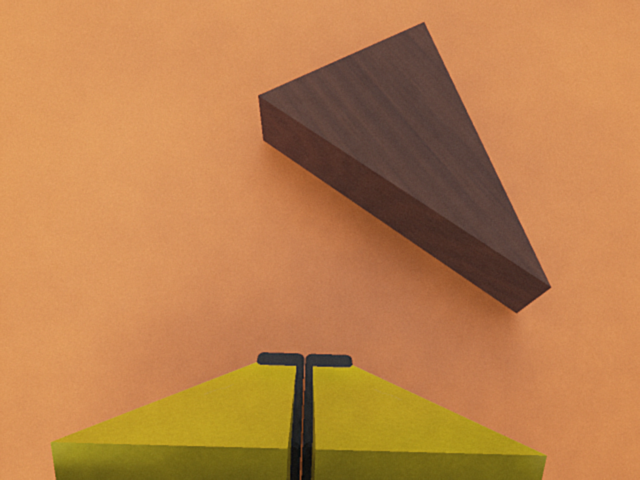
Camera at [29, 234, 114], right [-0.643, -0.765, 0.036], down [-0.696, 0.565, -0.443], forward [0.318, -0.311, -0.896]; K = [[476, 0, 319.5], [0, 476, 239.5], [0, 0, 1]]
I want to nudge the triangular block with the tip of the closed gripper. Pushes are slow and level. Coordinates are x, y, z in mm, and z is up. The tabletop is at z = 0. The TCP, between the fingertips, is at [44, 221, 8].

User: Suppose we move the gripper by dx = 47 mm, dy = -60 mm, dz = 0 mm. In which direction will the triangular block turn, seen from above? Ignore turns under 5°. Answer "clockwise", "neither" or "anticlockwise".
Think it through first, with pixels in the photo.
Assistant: The push goes from [304, 371] to [363, 108].
In the photo, it goes mostly up.
The center of mass is at [397, 144].
The push's line passes left of the center of mass.
Pushing up, left of the center of mass, turns it clockwise.
Answer: clockwise
